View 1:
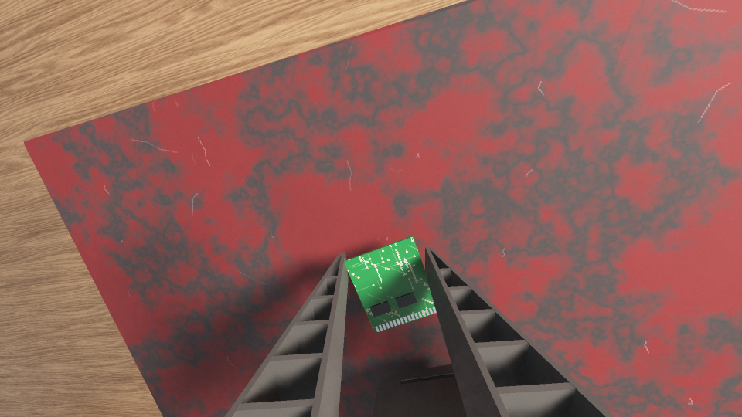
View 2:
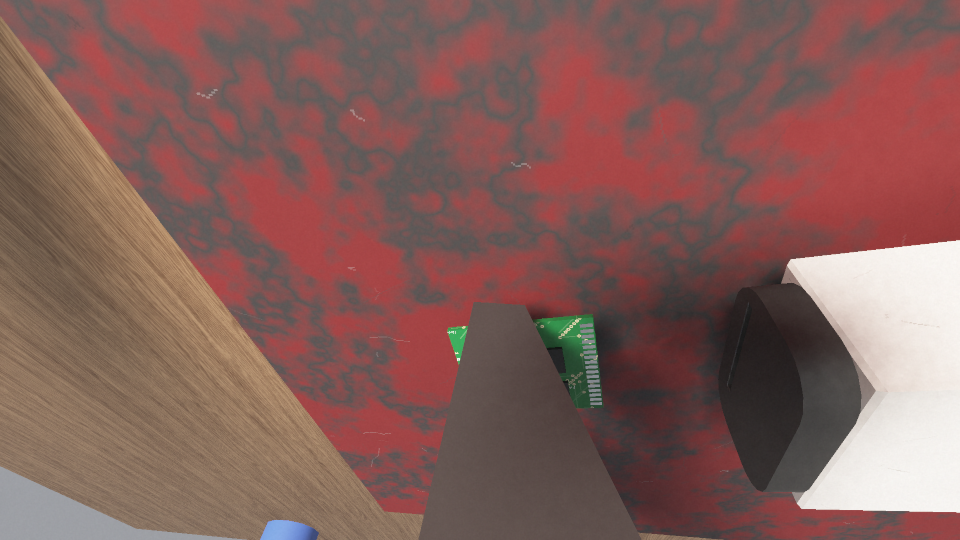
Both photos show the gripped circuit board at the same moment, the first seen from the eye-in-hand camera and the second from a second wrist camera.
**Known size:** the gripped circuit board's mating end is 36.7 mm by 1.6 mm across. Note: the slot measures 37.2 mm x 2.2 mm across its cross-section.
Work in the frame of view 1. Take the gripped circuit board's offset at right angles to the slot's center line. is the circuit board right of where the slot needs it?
no
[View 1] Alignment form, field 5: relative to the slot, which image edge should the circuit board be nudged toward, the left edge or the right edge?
Right edge
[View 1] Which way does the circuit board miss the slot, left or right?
left
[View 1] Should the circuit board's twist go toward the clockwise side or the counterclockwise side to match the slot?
clockwise
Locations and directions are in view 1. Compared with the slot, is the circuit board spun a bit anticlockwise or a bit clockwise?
anticlockwise
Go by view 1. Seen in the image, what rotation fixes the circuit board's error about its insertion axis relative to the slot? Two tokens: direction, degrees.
clockwise 12
